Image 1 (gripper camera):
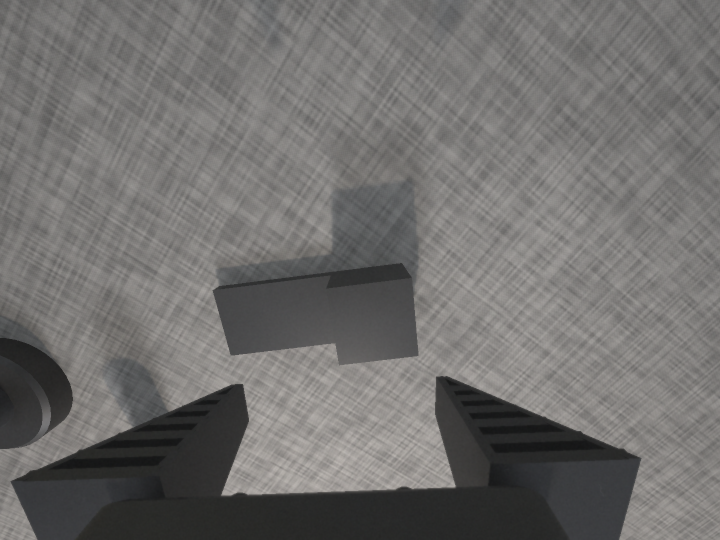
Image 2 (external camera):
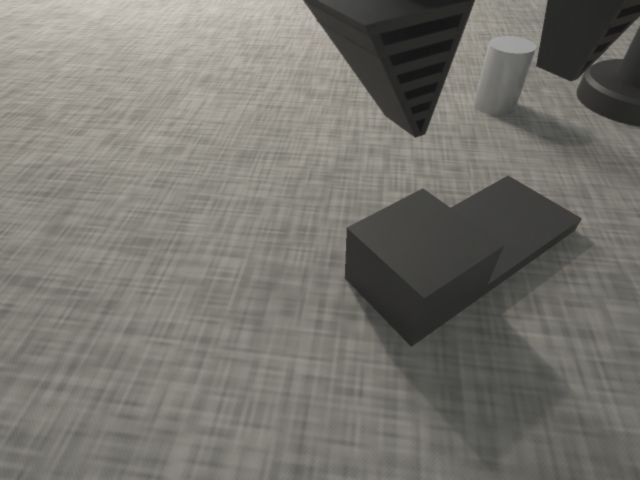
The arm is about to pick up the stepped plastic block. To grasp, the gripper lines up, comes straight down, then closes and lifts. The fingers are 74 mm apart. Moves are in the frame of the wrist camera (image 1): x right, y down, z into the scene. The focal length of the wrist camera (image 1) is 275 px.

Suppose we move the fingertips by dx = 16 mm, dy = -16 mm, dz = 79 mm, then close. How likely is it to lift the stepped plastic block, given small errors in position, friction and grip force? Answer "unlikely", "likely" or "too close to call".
likely
